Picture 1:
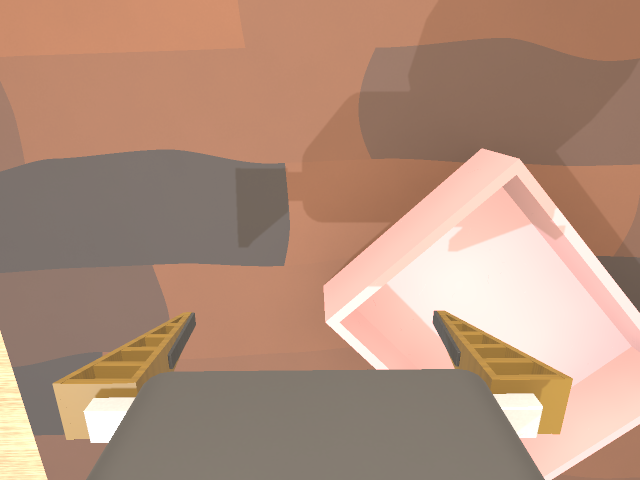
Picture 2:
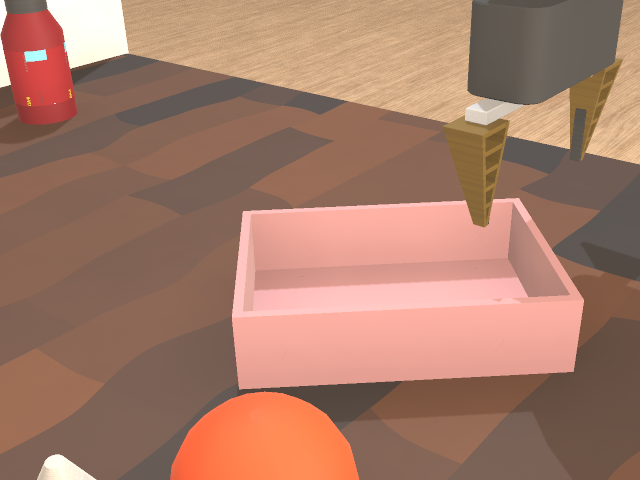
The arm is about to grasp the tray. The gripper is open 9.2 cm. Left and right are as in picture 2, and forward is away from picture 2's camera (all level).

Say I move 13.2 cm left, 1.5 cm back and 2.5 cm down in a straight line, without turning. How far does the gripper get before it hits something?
About 10.0 cm
